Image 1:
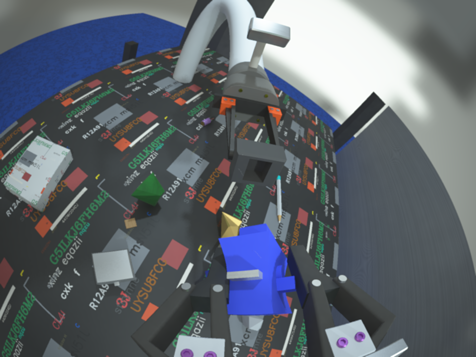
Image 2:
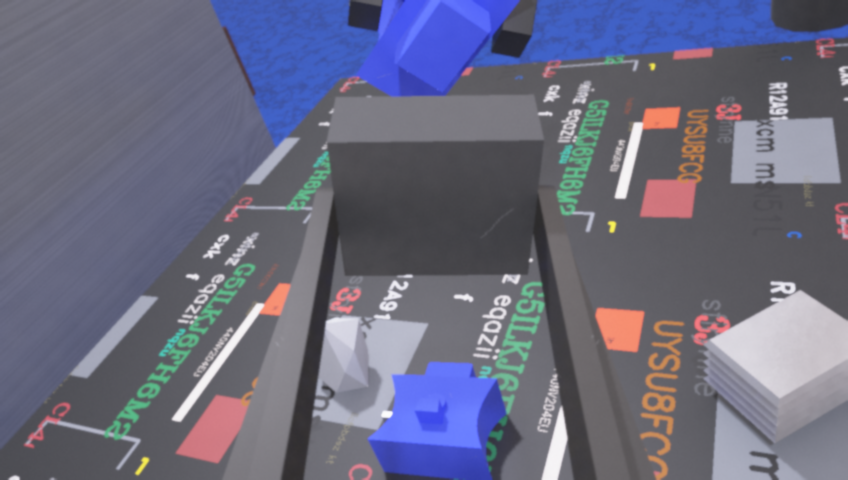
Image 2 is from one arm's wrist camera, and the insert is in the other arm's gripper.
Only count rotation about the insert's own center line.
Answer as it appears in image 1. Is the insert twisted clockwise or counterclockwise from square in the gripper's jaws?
Counterclockwise
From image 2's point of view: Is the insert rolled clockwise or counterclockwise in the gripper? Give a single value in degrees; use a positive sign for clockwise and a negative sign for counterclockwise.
23
